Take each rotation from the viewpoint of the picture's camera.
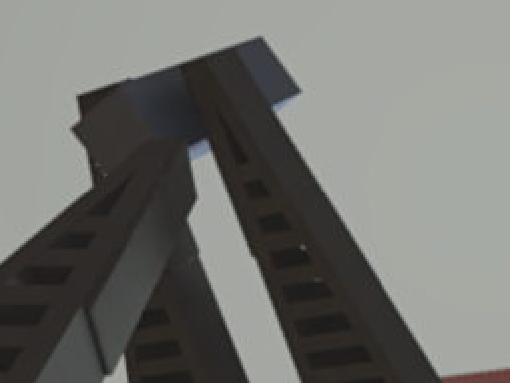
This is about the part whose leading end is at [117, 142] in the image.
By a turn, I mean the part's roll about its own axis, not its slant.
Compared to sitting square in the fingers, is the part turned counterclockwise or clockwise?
Counterclockwise
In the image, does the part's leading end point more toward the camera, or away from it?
Toward
